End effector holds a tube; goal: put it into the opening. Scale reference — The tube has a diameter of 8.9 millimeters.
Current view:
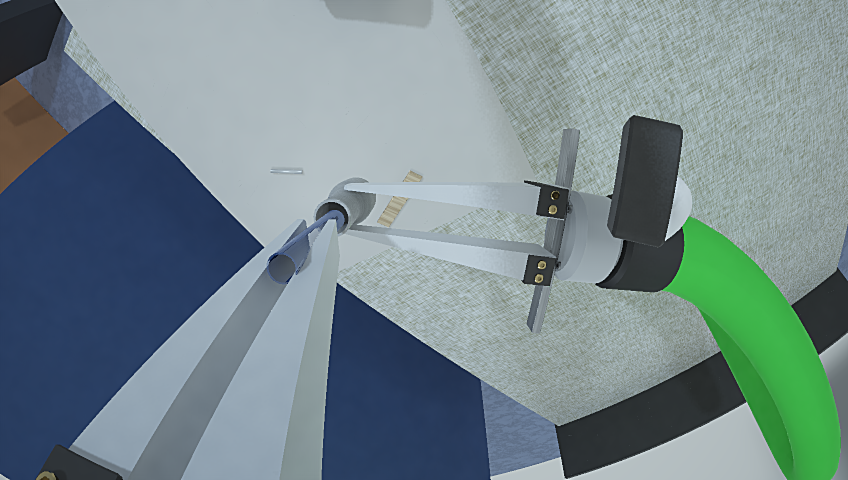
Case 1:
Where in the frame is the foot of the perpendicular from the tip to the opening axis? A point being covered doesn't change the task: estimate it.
(328, 221)
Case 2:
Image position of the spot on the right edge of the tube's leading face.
(344, 219)
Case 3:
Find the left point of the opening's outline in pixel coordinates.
(315, 218)
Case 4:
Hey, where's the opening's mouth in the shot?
(331, 218)
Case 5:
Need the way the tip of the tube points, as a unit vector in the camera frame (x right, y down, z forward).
[-0.03, -0.23, 0.97]
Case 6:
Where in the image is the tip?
(334, 219)
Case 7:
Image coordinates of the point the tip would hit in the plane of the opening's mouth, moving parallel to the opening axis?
(338, 216)
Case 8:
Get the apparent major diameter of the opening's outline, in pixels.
34 px
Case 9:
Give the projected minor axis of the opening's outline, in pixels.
32 px
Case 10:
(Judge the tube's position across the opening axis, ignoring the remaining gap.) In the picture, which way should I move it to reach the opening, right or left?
left
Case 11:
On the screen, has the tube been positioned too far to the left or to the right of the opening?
It has been positioned too far to the right.
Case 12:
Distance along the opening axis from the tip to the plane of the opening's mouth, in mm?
8.8 mm
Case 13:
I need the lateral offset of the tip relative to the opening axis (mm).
3.3 mm
